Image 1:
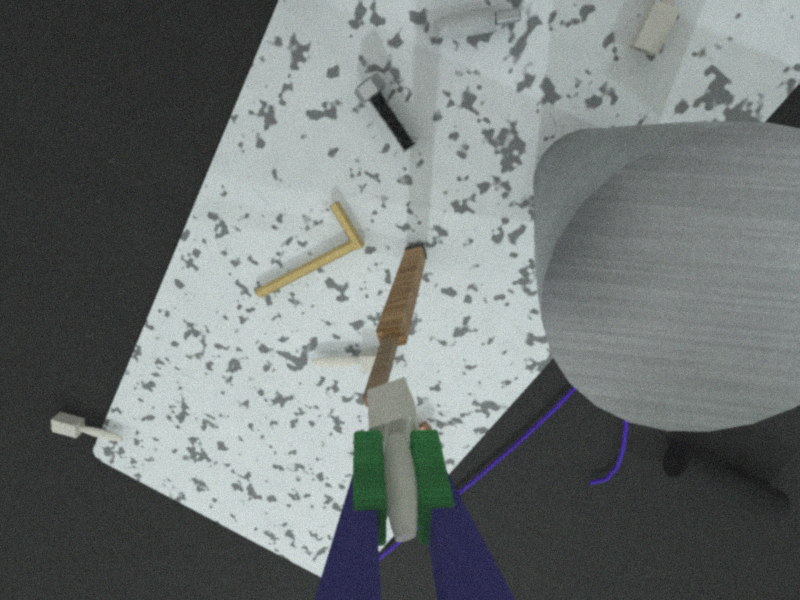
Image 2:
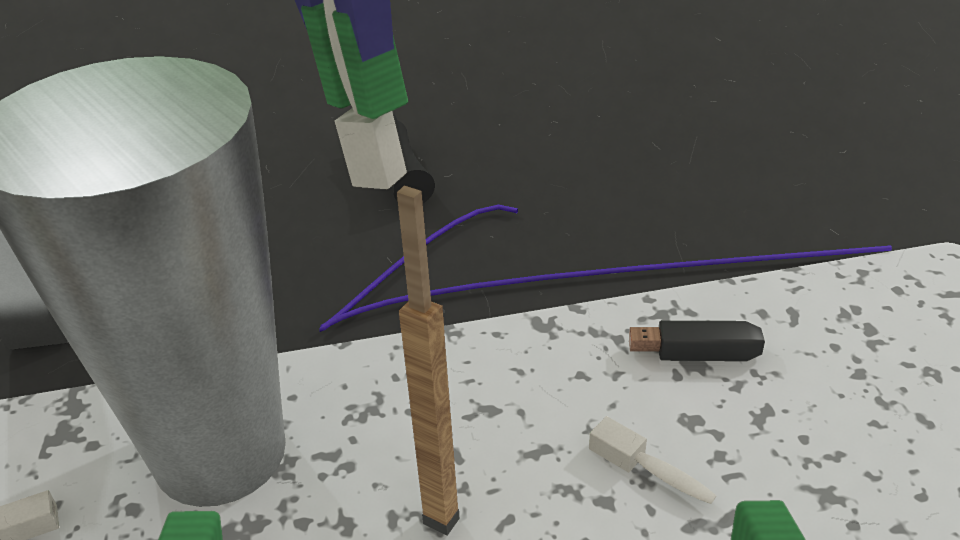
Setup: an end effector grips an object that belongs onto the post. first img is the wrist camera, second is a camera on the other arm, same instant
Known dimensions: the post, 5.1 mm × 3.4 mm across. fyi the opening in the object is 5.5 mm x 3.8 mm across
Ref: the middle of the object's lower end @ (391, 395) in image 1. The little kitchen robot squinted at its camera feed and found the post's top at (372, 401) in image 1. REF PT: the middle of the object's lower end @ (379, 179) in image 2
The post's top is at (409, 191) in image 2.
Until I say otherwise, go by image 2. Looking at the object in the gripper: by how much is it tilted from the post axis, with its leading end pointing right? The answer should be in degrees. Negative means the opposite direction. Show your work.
Leading end at (379, 179)
10 mm back along its center line: (370, 142)
If it were straight, that would be at (375, 144)
The difference has a component of 5.1 px left
At about 4.17 px/mm, that's 5.1 / 4.17 = 1.2 mm
Its rear end leans asin(1.2 / 10) = 7° that way, so its leading end points right
Final answer: +7

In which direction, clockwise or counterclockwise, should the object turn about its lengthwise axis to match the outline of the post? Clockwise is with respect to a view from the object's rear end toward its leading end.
clockwise

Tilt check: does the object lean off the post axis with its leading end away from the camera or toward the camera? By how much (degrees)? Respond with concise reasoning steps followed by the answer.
If it were straight, the object would be seen about 57° from end-on
It's seen about 66° from end-on
Its rear end leans 66 - 57 = 9° away from the camera, so its leading end points toward the camera
Final answer: 9 deg toward

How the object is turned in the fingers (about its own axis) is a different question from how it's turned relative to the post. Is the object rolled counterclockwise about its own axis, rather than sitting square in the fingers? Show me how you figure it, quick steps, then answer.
Across its leading end, its midline runs from (361, 178) to (398, 181)
Square in the fingers, that would run from (367, 174) to (392, 184)
So it's rolled about 22° counterclockwise
Final answer: yes

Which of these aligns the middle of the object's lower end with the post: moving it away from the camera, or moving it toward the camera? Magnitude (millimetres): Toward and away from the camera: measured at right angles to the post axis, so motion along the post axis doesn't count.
2.4 mm toward

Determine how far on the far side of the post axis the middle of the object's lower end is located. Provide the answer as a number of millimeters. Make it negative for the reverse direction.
+2.4
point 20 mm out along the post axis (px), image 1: (358, 447)
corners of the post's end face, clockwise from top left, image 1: (362, 397), (378, 394), (382, 404), (365, 407)
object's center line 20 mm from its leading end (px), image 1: (396, 442)
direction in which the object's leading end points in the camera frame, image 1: [-0.06, -0.39, 0.92]
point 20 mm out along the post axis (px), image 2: (402, 120)
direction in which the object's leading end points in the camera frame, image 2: [0.17, 0.84, 0.51]
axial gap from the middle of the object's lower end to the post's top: 2.8 mm
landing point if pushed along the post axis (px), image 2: (381, 189)
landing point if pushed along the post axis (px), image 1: (392, 390)

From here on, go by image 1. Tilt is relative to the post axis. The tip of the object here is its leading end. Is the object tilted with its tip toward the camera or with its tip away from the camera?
It's tilted 3° with its tip away from the camera.

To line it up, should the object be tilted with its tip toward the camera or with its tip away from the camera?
Tilt it 3° with its tip toward the camera.
